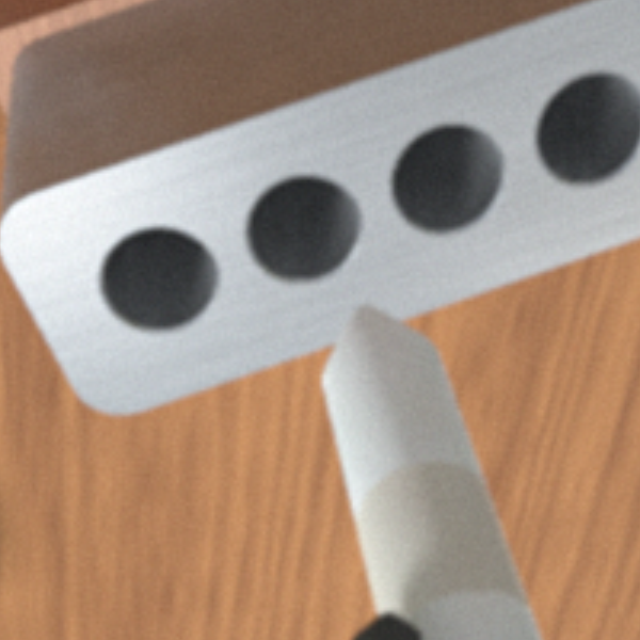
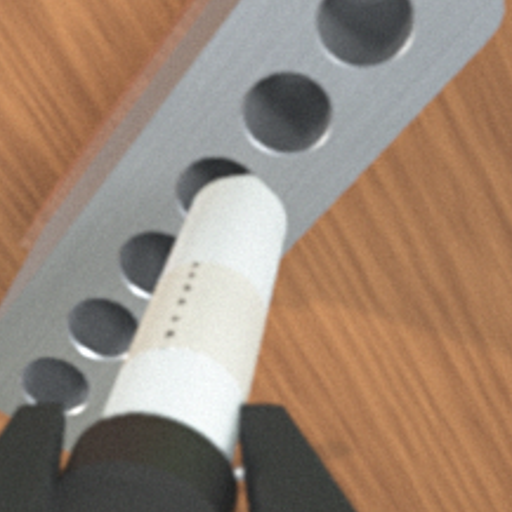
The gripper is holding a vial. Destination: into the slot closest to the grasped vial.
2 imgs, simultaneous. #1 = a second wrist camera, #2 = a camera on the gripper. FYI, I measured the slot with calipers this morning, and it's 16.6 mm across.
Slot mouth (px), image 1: [304, 231]
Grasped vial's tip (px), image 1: [365, 316]
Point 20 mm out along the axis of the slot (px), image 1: [325, 297]
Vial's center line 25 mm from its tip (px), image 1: [399, 431]
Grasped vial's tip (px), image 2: [249, 185]
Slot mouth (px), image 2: [286, 114]
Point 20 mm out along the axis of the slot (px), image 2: [277, 163]
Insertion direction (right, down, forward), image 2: [0.19, -0.52, 0.83]
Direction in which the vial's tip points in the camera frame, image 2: [0.22, -0.47, 0.85]
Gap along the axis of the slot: 24.5 mm
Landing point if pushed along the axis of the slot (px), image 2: [264, 124]
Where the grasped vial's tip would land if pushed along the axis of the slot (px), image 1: [336, 234]

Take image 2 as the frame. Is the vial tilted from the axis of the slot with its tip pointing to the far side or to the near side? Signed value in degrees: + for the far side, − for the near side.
+3

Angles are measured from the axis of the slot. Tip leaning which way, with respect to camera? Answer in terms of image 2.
Away from the camera.

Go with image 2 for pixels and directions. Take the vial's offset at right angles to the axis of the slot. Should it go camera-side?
Yes.
